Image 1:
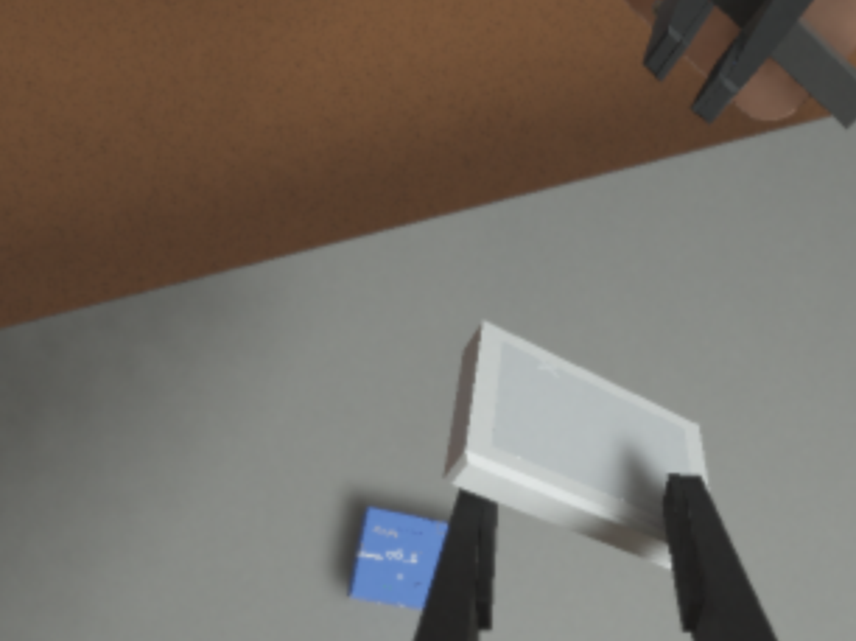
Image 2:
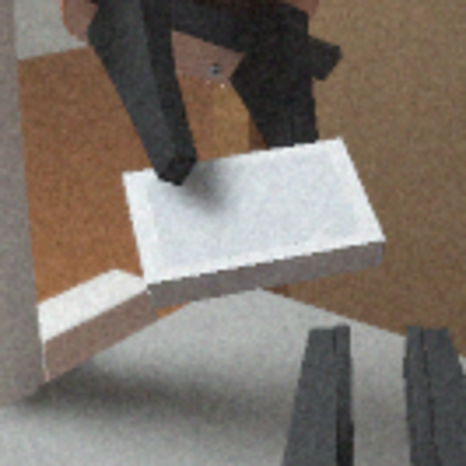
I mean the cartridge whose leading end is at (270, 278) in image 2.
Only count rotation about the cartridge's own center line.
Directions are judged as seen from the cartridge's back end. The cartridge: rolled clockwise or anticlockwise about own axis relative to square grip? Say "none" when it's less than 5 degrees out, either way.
clockwise

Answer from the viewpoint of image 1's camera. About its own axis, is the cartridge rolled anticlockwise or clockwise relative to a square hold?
clockwise

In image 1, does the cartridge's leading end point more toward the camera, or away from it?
away
